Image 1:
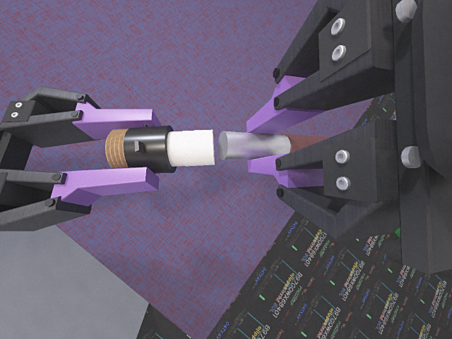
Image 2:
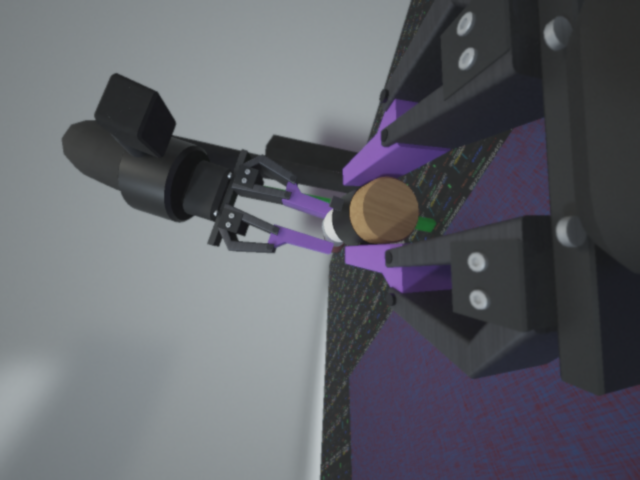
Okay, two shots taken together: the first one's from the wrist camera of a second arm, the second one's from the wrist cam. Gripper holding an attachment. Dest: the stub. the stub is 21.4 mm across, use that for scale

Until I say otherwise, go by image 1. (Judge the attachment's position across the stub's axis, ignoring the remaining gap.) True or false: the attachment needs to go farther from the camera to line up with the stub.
False
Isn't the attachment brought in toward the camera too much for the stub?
No
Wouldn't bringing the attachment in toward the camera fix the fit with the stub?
Yes
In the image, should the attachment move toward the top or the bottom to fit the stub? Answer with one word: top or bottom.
top
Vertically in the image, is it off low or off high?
Low
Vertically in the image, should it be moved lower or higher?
Higher
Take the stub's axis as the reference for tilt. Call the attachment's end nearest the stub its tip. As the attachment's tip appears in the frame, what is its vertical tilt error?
Tip tilted up
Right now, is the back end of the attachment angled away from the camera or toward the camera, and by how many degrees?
Away from the camera, 18 degrees
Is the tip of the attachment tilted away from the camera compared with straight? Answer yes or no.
no
